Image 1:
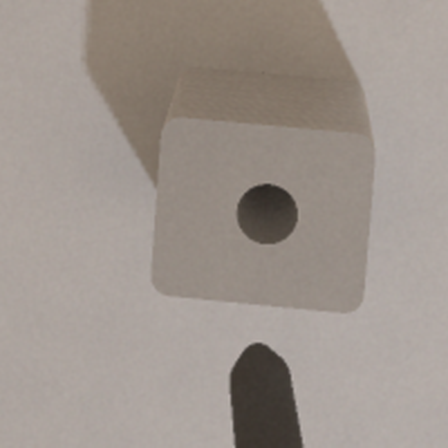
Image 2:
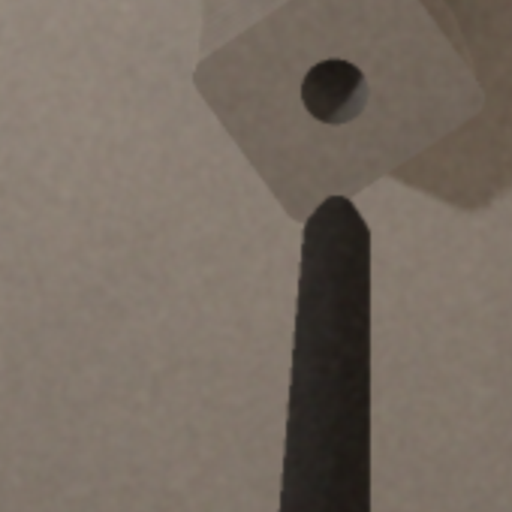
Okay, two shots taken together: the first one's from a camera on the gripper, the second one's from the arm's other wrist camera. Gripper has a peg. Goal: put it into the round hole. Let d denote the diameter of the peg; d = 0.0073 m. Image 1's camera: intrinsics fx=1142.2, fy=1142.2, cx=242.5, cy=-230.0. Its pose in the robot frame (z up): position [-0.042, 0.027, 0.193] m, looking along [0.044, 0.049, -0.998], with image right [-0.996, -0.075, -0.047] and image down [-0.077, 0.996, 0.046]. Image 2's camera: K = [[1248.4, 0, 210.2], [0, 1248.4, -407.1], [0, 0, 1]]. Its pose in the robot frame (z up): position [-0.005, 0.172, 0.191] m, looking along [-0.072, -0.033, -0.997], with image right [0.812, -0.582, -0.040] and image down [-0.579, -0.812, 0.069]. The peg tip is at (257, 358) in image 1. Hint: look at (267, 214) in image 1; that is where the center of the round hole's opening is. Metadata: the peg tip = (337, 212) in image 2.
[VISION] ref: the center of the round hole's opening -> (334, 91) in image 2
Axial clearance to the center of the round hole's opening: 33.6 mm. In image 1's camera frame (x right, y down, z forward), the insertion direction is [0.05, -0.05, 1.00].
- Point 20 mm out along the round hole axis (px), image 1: (263, 279)
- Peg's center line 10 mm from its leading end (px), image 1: (264, 409)
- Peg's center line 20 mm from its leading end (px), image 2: (332, 343)
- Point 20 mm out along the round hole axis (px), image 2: (344, 169)
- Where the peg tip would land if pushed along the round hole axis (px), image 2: (322, 73)
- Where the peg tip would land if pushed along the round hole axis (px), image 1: (265, 233)
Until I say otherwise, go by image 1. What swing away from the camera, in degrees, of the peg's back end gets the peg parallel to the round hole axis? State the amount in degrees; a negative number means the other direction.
0
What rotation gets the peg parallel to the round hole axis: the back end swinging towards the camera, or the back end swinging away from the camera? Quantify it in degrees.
0°
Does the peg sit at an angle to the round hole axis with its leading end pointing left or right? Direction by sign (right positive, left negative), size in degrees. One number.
-6
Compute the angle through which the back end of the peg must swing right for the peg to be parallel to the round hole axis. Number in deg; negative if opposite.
-6
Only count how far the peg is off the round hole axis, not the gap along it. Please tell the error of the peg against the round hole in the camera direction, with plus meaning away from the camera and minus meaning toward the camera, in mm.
+3.0 mm
